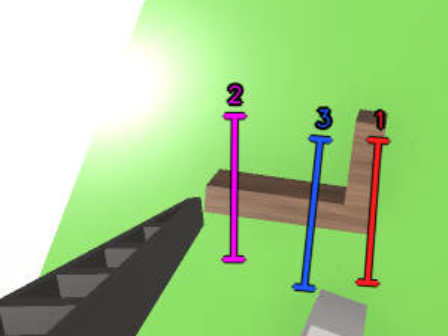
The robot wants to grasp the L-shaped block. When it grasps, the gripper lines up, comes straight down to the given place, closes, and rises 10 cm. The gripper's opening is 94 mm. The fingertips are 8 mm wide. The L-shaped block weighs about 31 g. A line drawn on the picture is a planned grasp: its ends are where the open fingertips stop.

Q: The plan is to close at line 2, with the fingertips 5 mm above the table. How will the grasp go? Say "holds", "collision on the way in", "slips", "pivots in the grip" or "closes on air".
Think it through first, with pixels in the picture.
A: Open fingertips: (233, 259) and (234, 116)
Way in: clear.
The fingers overlap it by 17 mm from their tips.
Width at the pads: 16 mm
Once gripped, the pads press on it head-on.
Weight: about 31 g
Center of mass: (318, 186), 52 mm horizontally from the middle of where it's gripped
The pads can hold that.
Answer: holds
